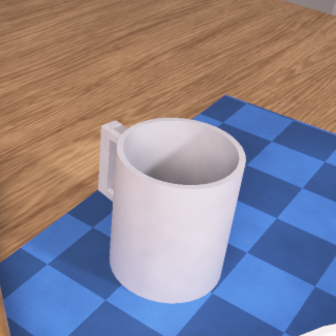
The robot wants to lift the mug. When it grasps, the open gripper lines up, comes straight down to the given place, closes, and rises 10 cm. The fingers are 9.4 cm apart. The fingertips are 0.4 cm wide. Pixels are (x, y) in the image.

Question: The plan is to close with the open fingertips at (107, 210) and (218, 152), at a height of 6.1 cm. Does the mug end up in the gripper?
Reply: Yes.
